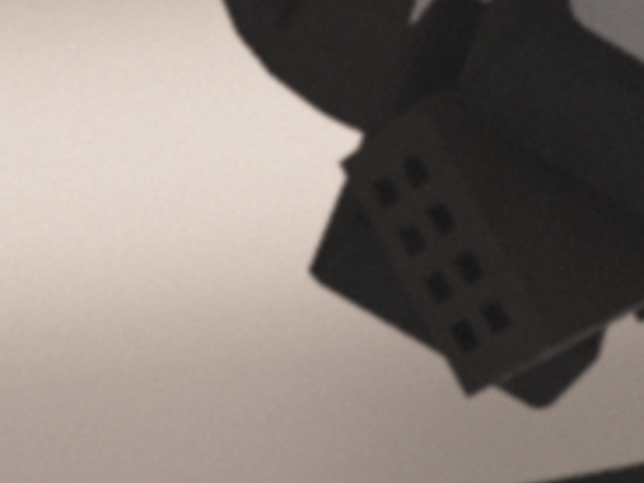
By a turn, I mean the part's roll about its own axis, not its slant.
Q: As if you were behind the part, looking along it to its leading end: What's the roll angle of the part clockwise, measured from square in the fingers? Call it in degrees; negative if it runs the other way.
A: -10
